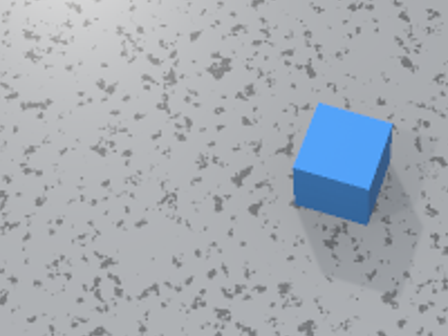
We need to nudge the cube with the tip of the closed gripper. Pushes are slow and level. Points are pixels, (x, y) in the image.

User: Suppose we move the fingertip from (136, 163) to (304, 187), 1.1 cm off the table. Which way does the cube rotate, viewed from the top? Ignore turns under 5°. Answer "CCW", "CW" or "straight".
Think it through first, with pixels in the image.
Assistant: In the image, it goes mostly right.
The center of mass is at (343, 164).
The push's line passes below the center of mass.
Pushing right, below the center of mass, turns it counterclockwise.
Answer: CCW
